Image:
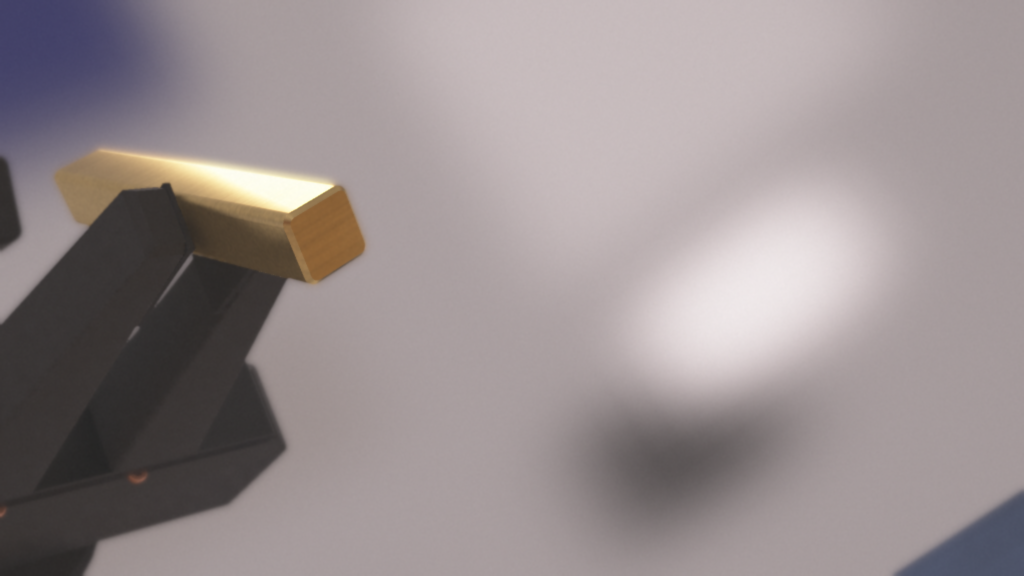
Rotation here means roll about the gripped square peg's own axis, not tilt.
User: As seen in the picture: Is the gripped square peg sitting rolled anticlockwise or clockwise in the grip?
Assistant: anticlockwise
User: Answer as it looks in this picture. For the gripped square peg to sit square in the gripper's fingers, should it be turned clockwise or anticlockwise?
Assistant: clockwise
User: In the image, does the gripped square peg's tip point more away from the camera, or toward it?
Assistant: toward
